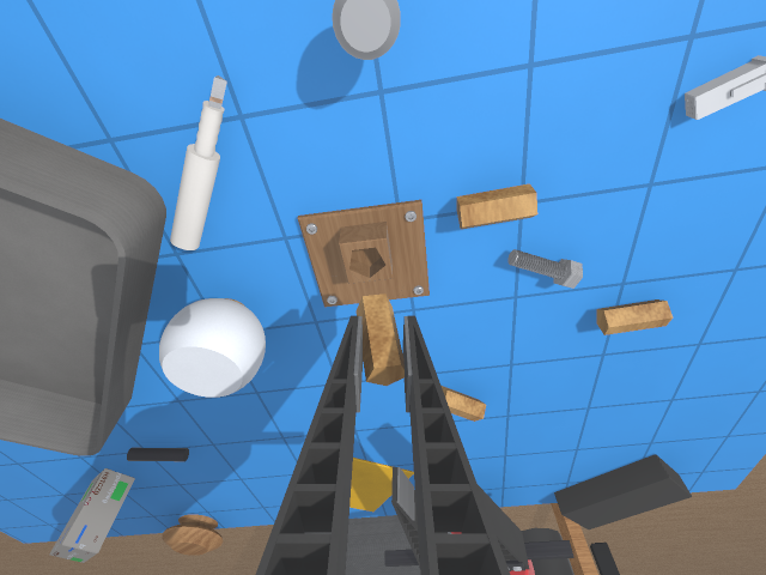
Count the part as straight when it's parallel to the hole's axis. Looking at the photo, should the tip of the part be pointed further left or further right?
It should be pointed further right.

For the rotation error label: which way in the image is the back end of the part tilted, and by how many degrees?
Right, 9°

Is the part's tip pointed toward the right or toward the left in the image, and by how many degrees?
Toward the left, 9°

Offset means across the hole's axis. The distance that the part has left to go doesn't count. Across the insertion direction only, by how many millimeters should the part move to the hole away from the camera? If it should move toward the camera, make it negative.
-4 mm

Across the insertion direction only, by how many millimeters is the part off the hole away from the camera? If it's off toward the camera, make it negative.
+4 mm

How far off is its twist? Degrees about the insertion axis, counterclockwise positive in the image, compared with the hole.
-8

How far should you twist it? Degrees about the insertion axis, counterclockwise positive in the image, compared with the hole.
+8

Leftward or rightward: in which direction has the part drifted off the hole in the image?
Rightward

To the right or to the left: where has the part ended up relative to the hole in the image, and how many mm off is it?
To the right, 4 mm

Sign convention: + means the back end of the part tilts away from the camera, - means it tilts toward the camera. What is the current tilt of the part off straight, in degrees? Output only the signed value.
+11

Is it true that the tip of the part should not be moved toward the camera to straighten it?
Yes

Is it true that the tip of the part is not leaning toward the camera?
No
